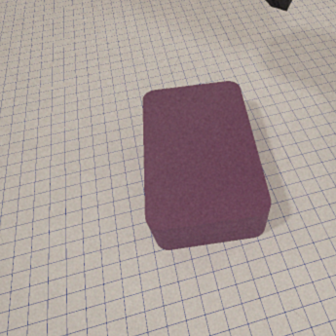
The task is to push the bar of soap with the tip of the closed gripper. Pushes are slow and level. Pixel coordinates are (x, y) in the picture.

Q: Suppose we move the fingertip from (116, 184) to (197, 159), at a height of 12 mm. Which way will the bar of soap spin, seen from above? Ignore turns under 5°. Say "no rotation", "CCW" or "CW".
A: no rotation
